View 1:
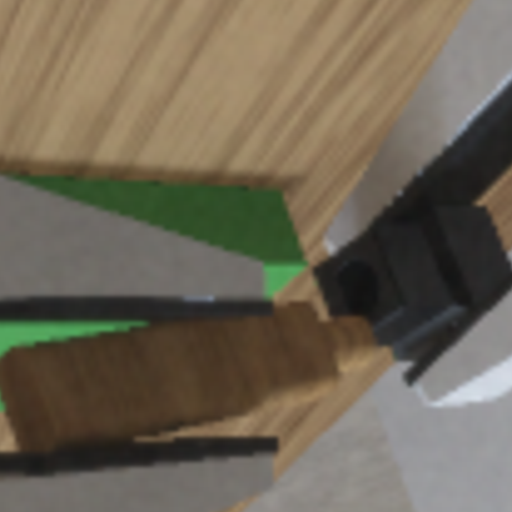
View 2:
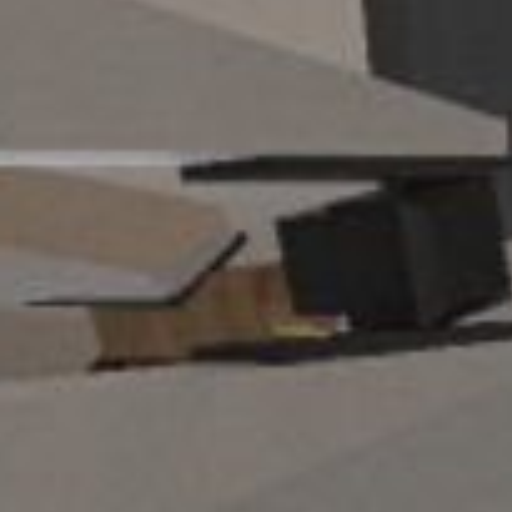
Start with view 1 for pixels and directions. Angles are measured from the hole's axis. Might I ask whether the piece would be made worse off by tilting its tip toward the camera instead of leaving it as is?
Yes

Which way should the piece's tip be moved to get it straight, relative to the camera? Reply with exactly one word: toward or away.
away

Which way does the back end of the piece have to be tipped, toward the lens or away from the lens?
Toward the lens

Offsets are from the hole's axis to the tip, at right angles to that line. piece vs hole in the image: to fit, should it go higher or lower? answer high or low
high

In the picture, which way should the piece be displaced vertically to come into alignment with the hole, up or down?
Up

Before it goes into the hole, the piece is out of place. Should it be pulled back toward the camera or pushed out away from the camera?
Pushed out

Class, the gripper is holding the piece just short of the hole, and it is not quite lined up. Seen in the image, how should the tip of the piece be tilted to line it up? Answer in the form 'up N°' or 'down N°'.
down 4°
